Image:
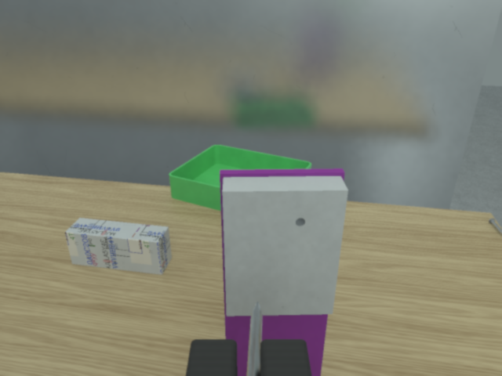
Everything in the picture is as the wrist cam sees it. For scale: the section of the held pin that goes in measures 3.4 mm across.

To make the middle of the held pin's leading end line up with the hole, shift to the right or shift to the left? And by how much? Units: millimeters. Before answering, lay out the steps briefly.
Tip at [257, 302], hole at [300, 222]
Gap along the axis ≈ 44.8 mm
Pushed straight in, it lands at [252, 222]
Its miss has a component of 47.3 px to the left
Scale that way ≈ 2.5 px/mm
Offset = 47.3 / 2.5 = 18.9 mm
Final answer: Right, 18.9 mm

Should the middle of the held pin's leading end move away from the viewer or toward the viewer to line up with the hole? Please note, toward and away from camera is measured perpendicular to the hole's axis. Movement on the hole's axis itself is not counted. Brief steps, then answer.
Tip at [257, 302], hole at [300, 222]
Gap along the axis ≈ 44.8 mm
Pushed straight in, it lands at [252, 222]
Its miss has a component of 6.6 px toward the viewer
Scale that way ≈ 2.11 px/mm
Offset = 6.6 / 2.11 = 3.1 mm
Final answer: Away

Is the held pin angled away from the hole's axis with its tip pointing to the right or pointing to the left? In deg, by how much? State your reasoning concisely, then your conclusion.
Tip at [257, 302]
20 mm back along its center line: [254, 357]
If it were straight, that would be at [260, 356]
The difference has a component of 6.5 px to the left
At about 3.85 px/mm, that's 6.5 / 3.85 = 1.7 mm
Its tail end leans asin(1.7 / 20) = 5° that way, so its tip points to the right
Final answer: Right, 5°
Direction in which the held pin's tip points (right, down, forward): [0.06, -0.46, 0.89]
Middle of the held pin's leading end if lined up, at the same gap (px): [320, 301]
